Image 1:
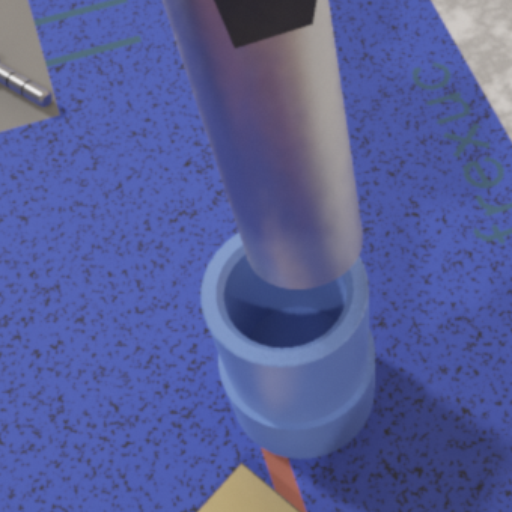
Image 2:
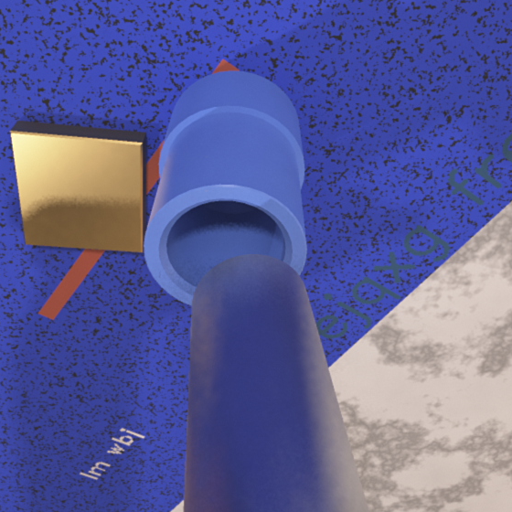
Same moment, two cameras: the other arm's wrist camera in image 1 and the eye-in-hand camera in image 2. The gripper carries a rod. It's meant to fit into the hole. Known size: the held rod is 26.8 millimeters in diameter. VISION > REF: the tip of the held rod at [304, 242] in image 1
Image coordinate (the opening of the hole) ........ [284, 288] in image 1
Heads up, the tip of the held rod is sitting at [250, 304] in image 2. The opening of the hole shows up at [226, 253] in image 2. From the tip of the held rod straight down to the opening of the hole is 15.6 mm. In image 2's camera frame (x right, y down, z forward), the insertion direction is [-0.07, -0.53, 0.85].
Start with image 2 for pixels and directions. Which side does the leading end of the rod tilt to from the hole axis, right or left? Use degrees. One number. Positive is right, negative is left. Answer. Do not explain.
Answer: -4
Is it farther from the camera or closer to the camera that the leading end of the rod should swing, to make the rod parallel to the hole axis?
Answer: closer
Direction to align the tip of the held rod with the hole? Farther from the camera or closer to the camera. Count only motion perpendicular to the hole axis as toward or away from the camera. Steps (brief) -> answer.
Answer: Image 2: leading end at [250, 304], hole at [226, 253]
Image 1: leading end at [304, 242], hole at [284, 288]
Let g be the gap along the axis, d the offset away from image 2's camera, and s the offset to the right in image 2
s ≈ 6.4 mm
In image 2 it looks 11.4 mm out along the axis: 0.63 g + 0.78 d - 0.03 s = 11.4
In image 1 it looks 9.6 mm out along the axis: 0.48 g - 0.66 d + 0.58 s = 9.6
Solving: g = 15.5 mm, d = 2.3 mm
Final answer: closer
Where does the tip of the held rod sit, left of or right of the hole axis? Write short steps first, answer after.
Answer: Leading end at [250, 304], hole at [226, 253]
Gap along the axis ≈ 15.6 mm
Pushed straight in, it lands at [251, 261]
Its miss has a component of 25.4 px right
Scale that way ≈ 3.97 px/mm
Offset = 25.4 / 3.97 = 6.4 mm
Final answer: right
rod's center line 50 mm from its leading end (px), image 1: [261, 61]
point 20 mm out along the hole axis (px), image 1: [276, 246]
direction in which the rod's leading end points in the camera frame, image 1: [0.09, 0.58, 0.81]
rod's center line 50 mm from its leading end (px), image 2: [272, 487]
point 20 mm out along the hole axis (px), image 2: [221, 310]
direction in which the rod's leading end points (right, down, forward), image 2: [-0.15, -0.37, 0.91]
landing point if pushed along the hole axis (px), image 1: [308, 275]
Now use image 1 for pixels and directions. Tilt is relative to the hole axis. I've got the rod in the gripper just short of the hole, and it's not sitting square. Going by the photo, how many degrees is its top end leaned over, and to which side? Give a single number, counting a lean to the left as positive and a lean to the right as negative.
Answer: 4°
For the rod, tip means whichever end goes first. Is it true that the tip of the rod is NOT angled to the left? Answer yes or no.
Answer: yes
